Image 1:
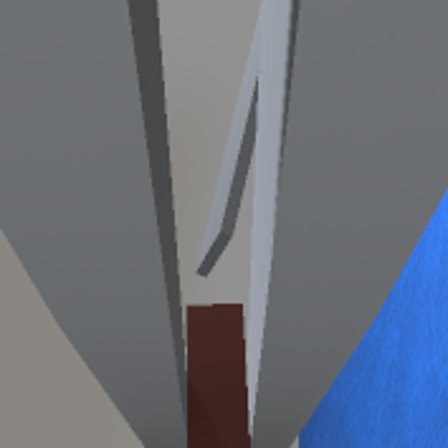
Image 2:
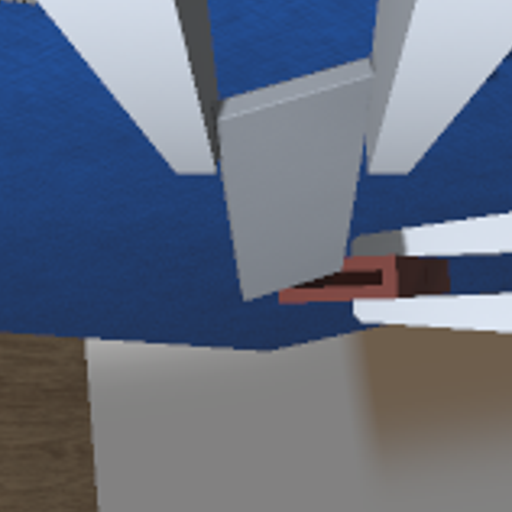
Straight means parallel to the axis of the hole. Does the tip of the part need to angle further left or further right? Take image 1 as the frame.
Further right
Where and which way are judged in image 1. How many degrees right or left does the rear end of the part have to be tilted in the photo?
13.8° left.
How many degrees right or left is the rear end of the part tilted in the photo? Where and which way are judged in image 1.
13.8° right.
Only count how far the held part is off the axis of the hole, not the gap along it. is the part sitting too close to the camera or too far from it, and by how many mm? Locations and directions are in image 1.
too far from the camera, 2.0 mm
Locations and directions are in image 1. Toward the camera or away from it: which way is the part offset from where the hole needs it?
Away
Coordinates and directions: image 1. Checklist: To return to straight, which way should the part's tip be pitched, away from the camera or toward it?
The tip should be pitched 17.1° toward the camera.
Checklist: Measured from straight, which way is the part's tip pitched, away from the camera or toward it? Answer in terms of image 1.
The tip is pitched 17.1° away from the camera.
